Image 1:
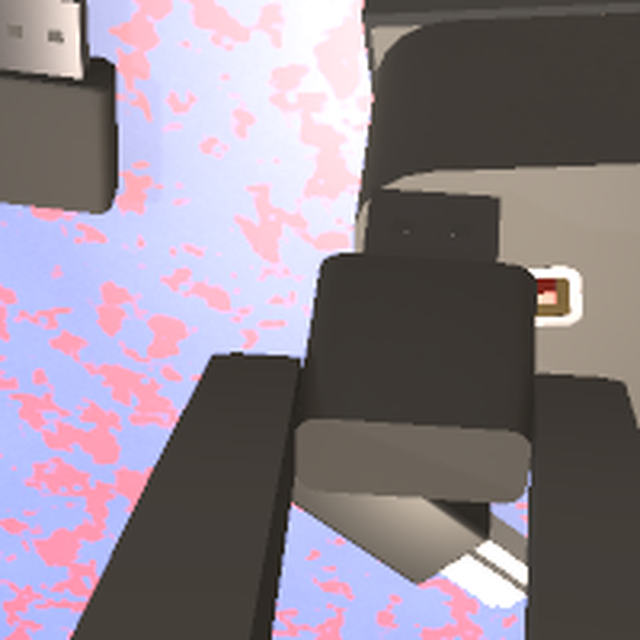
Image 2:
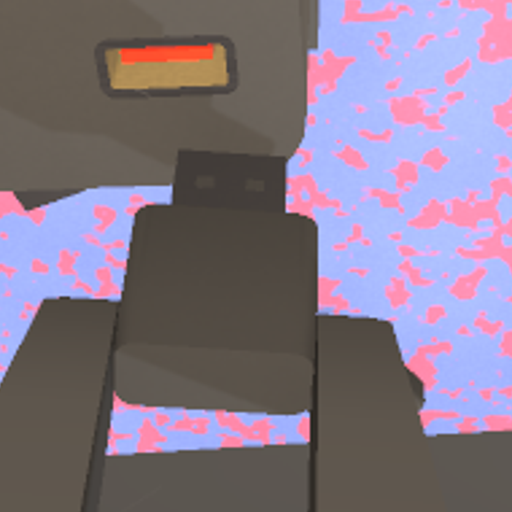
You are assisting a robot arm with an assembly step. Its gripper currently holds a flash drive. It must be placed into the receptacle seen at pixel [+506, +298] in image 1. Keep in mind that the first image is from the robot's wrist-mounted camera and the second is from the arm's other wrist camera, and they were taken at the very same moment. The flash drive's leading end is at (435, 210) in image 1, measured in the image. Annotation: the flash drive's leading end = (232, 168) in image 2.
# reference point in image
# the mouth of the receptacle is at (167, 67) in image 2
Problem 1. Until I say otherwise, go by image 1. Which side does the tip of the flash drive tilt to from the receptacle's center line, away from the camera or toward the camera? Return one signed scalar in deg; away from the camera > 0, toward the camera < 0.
0
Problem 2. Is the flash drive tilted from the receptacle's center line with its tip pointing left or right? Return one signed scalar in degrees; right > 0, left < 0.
0
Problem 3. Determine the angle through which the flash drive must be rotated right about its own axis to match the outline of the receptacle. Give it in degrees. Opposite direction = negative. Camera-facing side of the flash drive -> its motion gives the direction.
-8
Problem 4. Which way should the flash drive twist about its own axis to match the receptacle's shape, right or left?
left
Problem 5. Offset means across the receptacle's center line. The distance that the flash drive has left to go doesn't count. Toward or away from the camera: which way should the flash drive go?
Away from the camera
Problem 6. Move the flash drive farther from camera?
Yes
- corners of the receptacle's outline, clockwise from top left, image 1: (440, 280), (568, 276), (570, 315), (445, 319)
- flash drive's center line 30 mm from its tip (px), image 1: (414, 436)
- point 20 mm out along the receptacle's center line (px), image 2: (148, 183)
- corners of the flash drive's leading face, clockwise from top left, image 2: (177, 147), (288, 155), (285, 188), (177, 181)
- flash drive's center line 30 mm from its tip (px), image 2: (215, 358)
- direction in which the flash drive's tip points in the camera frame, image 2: [0.03, -0.69, 0.72]
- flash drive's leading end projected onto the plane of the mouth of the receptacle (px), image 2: (232, 159)
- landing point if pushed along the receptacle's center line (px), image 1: (435, 199)
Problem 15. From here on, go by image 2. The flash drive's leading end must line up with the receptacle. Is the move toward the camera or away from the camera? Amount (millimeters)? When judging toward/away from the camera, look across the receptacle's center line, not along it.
toward, 11 mm
